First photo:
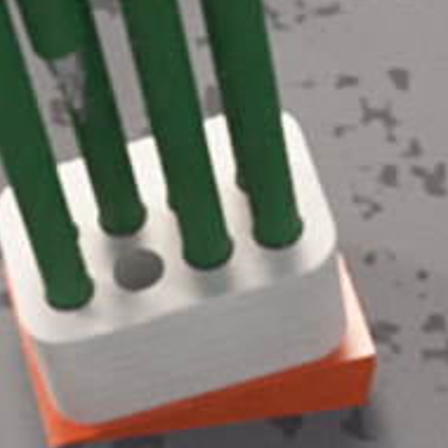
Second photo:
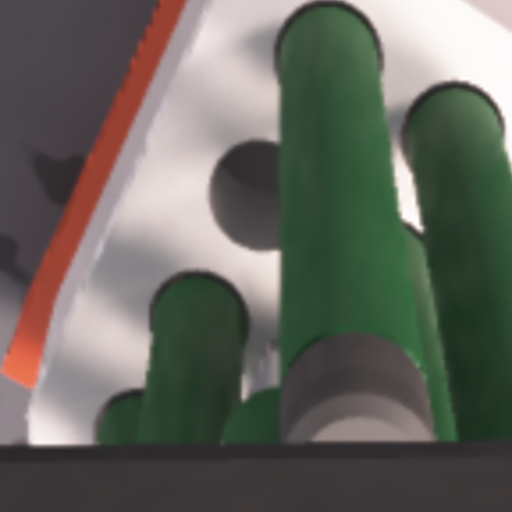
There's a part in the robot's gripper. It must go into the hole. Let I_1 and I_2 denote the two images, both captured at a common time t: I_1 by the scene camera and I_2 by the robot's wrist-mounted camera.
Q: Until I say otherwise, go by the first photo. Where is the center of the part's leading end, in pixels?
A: (84, 122)
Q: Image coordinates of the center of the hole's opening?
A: (138, 269)
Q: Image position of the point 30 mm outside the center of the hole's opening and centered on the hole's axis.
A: (111, 172)
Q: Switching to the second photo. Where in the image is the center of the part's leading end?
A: (273, 344)
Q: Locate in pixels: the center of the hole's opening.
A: (261, 196)
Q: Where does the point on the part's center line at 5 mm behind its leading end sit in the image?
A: (276, 367)
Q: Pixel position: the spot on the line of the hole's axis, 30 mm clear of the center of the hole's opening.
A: (258, 302)
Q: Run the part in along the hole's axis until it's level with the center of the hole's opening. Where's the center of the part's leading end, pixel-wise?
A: (274, 178)
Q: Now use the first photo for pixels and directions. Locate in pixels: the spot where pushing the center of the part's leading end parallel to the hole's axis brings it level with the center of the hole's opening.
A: (127, 271)
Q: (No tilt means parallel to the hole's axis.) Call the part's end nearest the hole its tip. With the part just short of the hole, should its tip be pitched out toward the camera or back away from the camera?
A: Back away from the camera
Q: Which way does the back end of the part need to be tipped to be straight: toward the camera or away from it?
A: The back end needs to be tipped toward the camera.
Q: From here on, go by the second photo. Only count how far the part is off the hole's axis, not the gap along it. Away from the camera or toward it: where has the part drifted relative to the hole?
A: Toward it
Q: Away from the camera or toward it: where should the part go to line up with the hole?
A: Away from it
